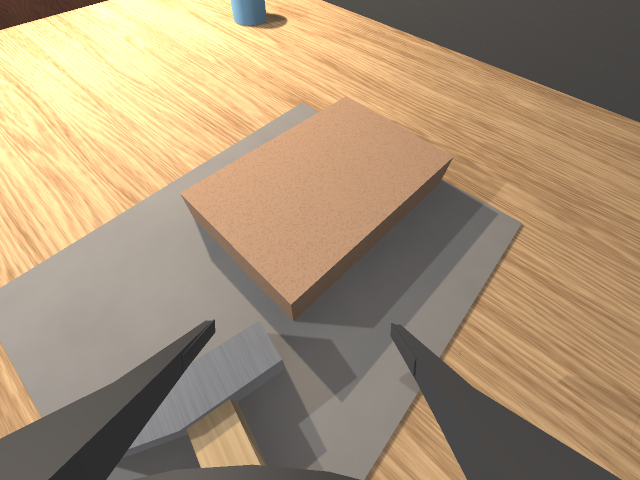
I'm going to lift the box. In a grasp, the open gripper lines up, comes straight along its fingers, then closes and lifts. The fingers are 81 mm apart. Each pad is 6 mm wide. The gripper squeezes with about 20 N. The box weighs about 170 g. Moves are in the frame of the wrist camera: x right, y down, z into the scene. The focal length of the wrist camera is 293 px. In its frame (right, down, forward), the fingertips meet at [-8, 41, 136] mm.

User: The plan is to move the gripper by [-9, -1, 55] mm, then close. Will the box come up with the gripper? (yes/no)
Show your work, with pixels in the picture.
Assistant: Open fingertips: [231, 299] and [356, 302]
Their height above the table: 14 mm
Way in: clear.
The fingers overlap it by 17 mm from their tips.
They only catch its edge, so the first finger pushes it aside.
Answer: no

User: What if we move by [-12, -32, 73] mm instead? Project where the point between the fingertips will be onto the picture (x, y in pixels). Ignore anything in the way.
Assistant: [292, 252]

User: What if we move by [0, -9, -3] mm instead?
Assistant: [302, 310]

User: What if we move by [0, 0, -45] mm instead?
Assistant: [295, 371]

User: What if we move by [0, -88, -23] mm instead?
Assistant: [300, 116]

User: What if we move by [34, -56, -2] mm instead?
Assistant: [376, 206]

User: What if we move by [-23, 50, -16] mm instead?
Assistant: [245, 462]

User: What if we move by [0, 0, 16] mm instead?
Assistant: [304, 318]
